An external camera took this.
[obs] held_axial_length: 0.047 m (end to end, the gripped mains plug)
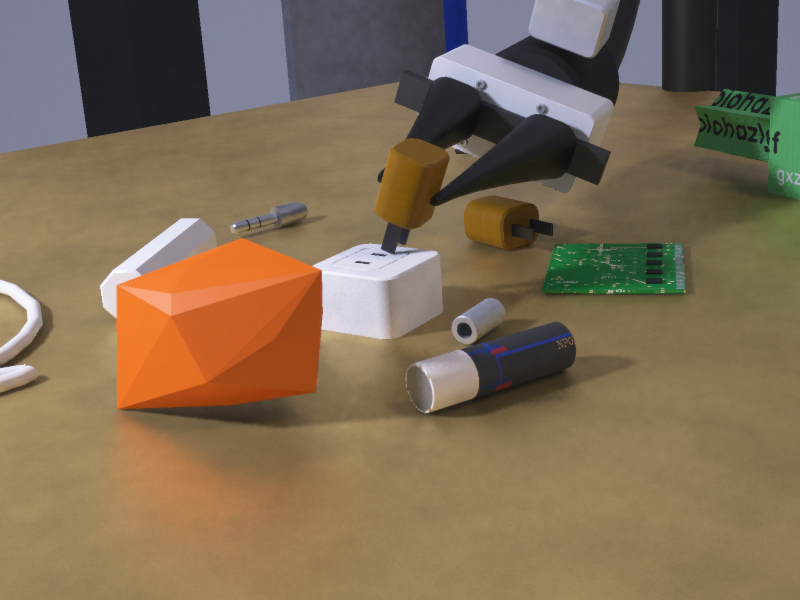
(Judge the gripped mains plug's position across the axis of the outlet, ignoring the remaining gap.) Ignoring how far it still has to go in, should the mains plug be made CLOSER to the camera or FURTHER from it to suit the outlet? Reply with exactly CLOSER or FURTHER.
CLOSER
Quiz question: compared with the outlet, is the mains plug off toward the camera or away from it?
Away from it
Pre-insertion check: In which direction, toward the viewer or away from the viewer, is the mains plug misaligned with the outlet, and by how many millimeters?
Away from the viewer, 10.7 mm
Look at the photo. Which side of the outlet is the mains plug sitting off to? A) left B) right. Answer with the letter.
B
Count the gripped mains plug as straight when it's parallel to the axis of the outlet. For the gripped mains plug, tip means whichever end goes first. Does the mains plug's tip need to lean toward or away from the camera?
It needs to lean toward the camera.
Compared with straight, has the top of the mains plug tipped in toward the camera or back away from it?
It has tipped 11.5 degrees in toward the camera.
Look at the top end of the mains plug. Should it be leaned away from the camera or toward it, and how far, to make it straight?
Away from the camera, 11.5 degrees
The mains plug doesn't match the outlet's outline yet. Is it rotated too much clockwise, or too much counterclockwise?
It's rotated too much counterclockwise.
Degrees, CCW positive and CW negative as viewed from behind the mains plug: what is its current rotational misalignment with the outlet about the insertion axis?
9.9°
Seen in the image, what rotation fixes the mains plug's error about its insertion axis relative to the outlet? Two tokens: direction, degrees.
clockwise 9.9
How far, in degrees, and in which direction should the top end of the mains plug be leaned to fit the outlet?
17.9° to the left
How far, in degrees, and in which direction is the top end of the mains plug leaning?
17.9° to the right
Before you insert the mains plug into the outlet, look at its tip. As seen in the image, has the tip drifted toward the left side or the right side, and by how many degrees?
The left side, 17.9 degrees
